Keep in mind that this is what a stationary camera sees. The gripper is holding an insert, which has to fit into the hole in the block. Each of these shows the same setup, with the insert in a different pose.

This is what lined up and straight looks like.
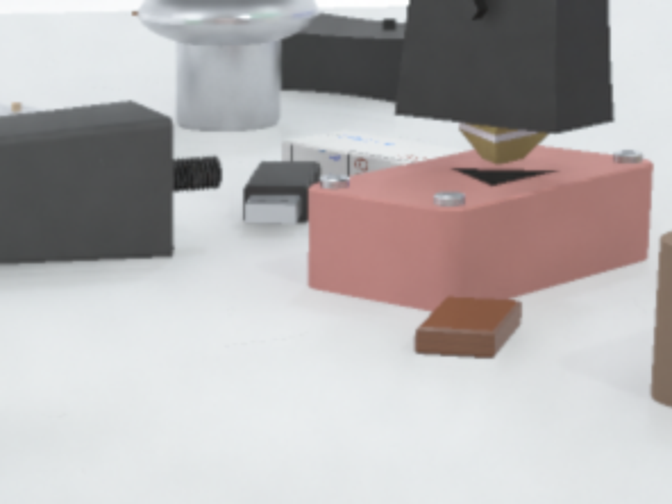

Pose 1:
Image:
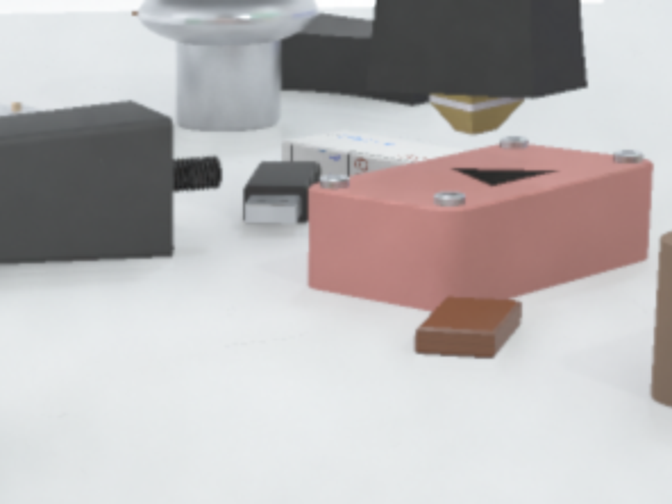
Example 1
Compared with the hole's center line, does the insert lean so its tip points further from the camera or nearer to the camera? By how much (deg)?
nearer, 2 deg

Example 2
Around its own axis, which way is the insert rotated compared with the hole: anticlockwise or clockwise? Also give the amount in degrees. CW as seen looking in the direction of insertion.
anticlockwise, 3 deg

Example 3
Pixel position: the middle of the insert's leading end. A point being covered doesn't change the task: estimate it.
[474, 132]

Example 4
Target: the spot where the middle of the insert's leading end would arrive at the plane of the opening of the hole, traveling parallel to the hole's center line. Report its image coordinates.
[473, 174]

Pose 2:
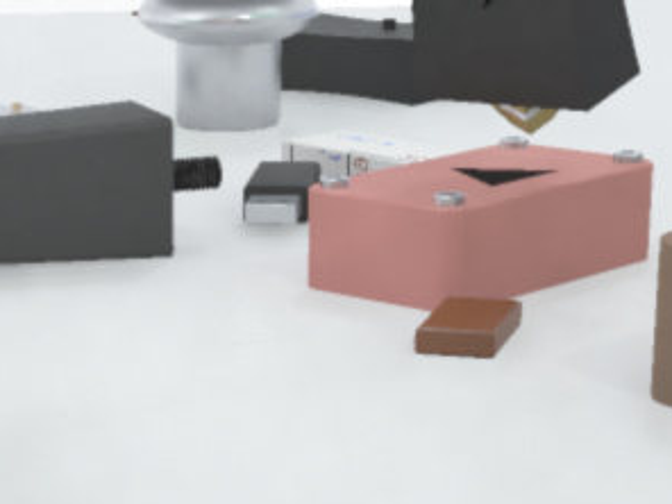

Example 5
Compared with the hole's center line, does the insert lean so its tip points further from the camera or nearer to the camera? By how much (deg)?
further, 13 deg

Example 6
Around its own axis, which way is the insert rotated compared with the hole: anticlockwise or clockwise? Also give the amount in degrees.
anticlockwise, 3 deg

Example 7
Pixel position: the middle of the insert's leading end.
[531, 126]

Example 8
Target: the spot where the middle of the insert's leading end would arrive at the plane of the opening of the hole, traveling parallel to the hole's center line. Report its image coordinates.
[529, 177]

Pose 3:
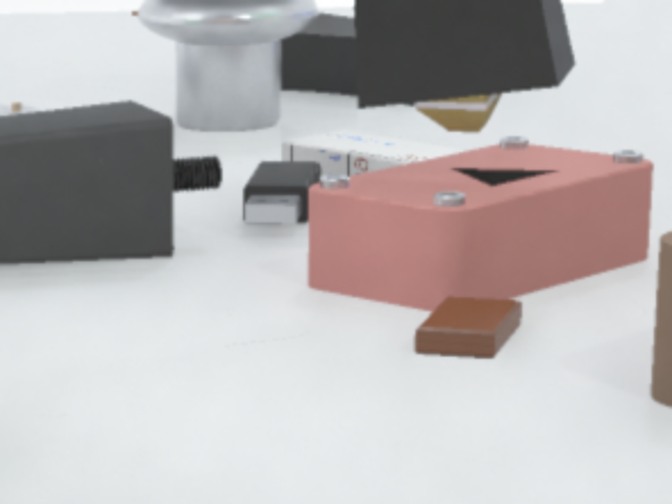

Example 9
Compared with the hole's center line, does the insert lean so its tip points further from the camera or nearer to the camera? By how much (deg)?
further, 4 deg

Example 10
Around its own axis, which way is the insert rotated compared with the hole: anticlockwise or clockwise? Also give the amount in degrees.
anticlockwise, 26 deg

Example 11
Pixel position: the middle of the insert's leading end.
[471, 129]

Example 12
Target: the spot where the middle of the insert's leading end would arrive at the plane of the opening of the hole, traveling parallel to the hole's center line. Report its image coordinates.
[470, 178]

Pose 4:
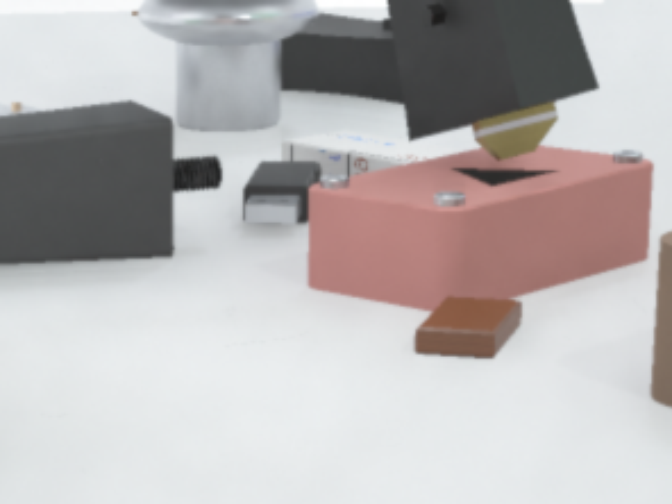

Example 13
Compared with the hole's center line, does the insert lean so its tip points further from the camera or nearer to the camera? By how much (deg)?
nearer, 10 deg

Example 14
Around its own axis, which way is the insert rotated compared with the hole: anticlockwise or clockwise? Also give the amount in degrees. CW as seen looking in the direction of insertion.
clockwise, 16 deg

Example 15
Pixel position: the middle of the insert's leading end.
[511, 157]

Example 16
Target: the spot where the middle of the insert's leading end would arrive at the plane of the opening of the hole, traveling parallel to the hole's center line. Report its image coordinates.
[510, 172]

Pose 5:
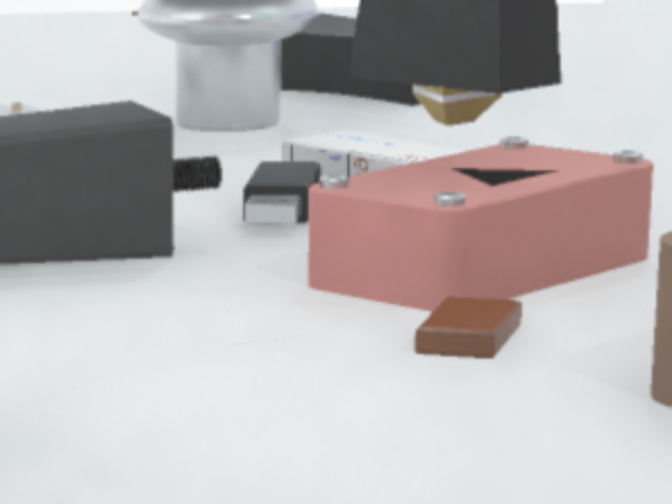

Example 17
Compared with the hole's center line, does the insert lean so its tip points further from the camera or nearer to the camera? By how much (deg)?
nearer, 1 deg

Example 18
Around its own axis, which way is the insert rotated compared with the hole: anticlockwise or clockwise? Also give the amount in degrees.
clockwise, 3 deg

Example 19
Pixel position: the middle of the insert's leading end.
[451, 123]

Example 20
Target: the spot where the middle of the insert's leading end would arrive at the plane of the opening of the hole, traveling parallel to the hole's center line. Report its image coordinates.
[450, 167]
